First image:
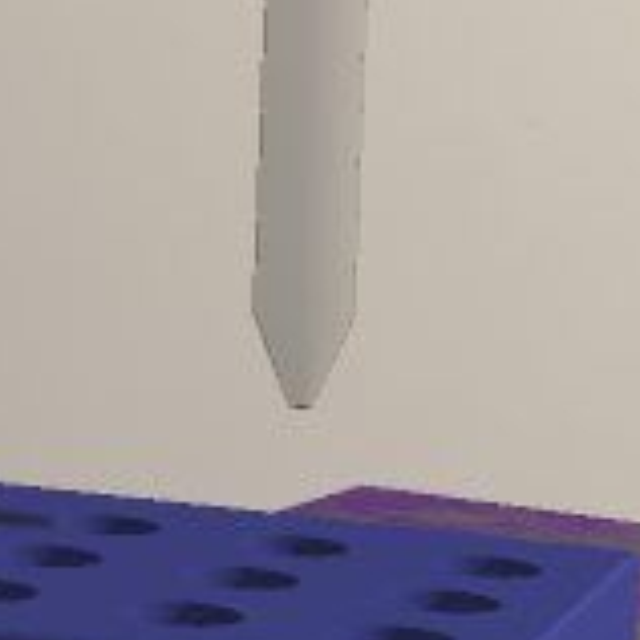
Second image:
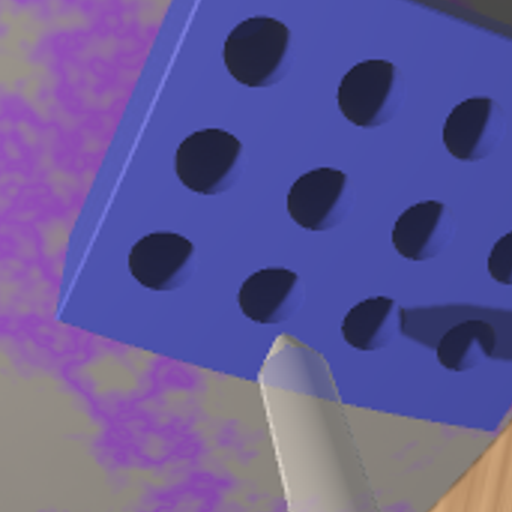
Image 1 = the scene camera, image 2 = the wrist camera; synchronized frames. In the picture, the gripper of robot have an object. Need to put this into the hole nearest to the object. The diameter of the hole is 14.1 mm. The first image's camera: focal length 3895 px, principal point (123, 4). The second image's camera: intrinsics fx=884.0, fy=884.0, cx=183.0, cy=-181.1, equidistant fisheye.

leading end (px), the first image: (300, 406)
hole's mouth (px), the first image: (292, 545)
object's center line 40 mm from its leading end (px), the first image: (312, 81)
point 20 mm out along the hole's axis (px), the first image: (301, 383)
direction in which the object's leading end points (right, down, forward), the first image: [-0.04, 1.00, 0.01]
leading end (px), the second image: (284, 340)
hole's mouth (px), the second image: (272, 296)
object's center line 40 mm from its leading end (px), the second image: (324, 479)
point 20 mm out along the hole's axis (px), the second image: (286, 347)
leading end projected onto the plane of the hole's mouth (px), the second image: (272, 296)
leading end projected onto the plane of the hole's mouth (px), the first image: (292, 545)
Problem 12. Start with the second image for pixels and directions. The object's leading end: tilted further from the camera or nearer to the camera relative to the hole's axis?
nearer
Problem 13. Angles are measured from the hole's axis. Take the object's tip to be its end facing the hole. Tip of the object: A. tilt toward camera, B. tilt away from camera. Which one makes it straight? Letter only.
B
